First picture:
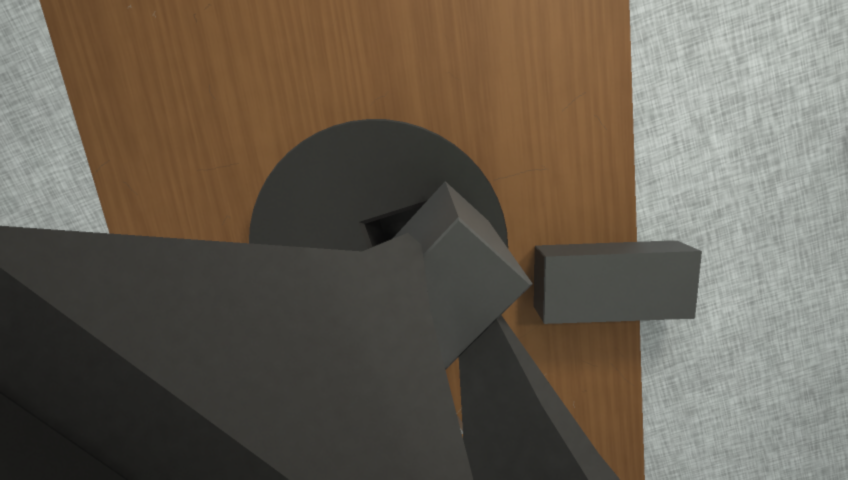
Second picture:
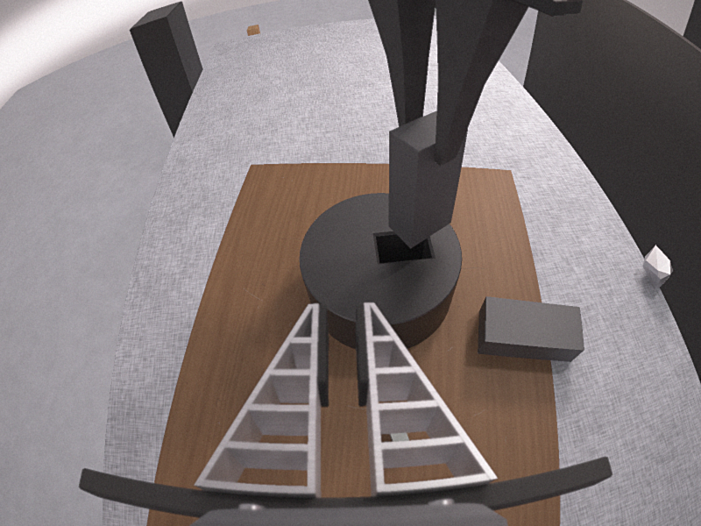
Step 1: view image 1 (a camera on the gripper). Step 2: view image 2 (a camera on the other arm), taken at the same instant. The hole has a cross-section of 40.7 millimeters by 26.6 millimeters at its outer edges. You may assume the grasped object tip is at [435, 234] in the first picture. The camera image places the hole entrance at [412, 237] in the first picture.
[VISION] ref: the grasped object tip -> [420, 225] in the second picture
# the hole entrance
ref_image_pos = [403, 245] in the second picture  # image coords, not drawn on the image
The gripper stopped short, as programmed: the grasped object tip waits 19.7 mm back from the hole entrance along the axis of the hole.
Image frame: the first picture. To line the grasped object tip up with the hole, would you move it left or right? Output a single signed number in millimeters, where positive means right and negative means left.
-11
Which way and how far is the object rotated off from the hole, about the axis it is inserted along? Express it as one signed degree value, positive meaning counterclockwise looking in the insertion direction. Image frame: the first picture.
+30°
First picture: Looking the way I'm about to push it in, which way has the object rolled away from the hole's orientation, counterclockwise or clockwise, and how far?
Counterclockwise, 30°.
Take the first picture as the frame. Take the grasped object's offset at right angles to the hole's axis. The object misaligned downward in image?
No
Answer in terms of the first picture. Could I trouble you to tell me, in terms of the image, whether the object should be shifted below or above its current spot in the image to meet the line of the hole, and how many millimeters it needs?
Below, 6 mm
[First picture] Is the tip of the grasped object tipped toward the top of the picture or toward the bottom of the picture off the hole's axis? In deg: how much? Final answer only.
0 degrees
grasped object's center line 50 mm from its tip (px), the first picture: [438, 267]
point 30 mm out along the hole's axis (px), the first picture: [410, 253]
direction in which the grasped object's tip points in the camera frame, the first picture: [0.01, -0.23, 0.97]
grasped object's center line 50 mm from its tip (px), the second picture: [425, 174]
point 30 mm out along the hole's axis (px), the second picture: [405, 219]
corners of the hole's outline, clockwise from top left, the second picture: [375, 234], [425, 230], [432, 256], [379, 262]
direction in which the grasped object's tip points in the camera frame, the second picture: [0.07, 0.57, 0.82]
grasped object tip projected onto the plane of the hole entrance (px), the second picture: [418, 241]
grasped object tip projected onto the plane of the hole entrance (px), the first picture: [434, 225]
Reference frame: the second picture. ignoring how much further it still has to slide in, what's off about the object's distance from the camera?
it's too far
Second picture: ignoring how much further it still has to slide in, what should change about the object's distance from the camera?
make it closer
